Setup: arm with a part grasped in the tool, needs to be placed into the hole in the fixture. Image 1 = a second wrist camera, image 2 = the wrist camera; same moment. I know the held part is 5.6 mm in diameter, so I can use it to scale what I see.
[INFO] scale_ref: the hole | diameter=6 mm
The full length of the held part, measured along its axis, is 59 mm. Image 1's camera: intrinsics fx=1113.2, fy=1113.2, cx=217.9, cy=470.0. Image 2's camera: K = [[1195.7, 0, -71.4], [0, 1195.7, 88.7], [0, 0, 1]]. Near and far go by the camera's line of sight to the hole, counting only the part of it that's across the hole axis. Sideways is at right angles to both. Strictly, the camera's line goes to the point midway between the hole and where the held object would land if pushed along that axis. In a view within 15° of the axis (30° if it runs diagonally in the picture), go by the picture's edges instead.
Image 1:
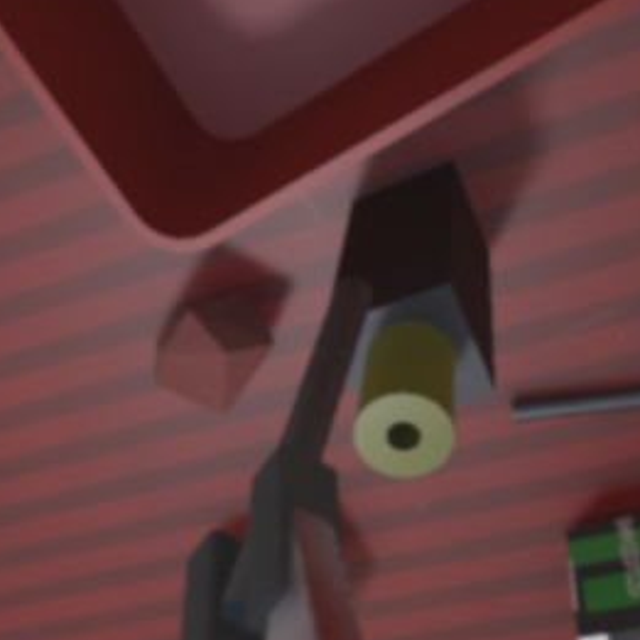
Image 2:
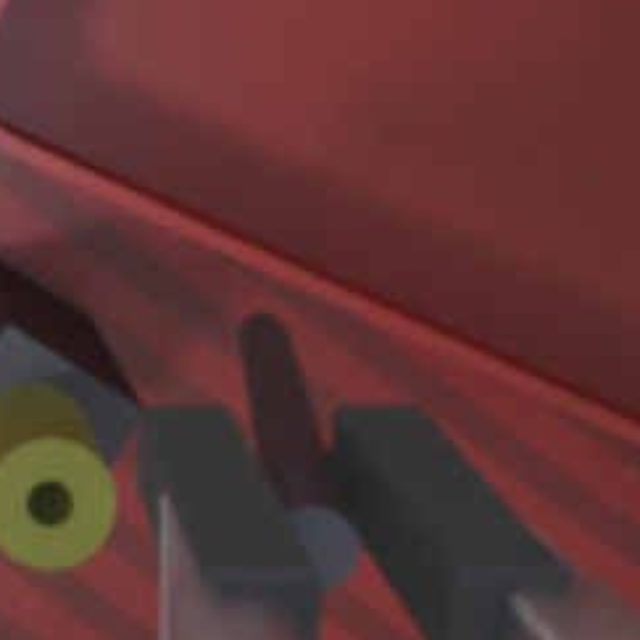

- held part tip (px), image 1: (353, 293)
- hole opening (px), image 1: (403, 436)
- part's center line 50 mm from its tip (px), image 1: (265, 554)
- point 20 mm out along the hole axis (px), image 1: (397, 507)
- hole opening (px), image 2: (50, 503)
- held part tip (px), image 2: (263, 336)
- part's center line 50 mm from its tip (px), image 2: (302, 497)
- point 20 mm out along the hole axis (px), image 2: (68, 573)
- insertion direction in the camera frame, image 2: [0.00, -0.03, 1.00]
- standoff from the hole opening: 0.0135 m
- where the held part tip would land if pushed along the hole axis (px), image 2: (233, 310)
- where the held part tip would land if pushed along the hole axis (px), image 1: (361, 253)
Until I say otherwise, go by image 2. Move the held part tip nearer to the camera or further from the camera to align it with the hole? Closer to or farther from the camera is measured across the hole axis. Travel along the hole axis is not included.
further
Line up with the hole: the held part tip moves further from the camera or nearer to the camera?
further
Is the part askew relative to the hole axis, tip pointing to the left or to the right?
right
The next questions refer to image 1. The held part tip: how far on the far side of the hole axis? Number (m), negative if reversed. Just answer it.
-0.0321
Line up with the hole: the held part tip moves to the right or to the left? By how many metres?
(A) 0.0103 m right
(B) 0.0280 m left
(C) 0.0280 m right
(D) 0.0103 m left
A
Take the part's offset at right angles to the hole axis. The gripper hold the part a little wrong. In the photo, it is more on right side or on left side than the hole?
Left side
